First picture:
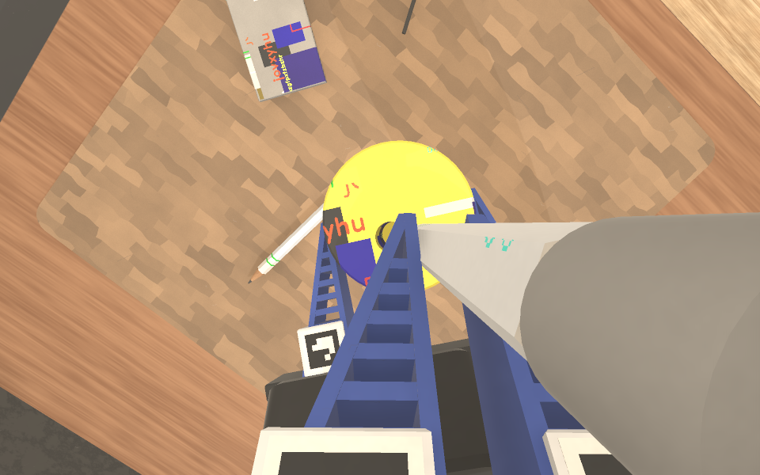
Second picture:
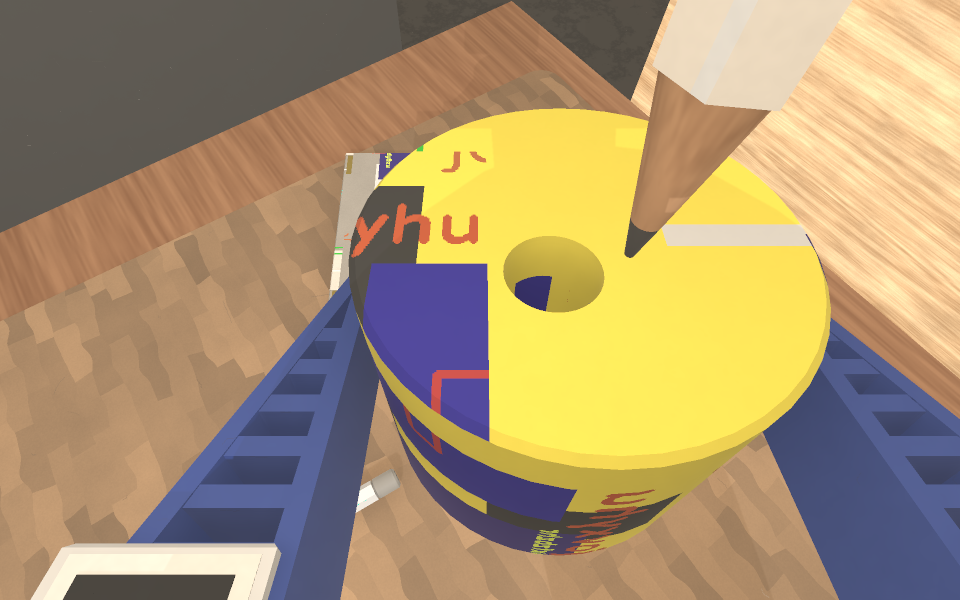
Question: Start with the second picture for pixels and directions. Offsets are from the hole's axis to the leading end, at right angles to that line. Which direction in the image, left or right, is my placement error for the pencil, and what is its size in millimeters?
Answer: Right, 6.8 mm
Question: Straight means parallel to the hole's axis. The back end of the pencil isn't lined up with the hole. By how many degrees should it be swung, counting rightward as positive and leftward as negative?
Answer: -5°
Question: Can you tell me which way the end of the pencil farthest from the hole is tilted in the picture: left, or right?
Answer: Right
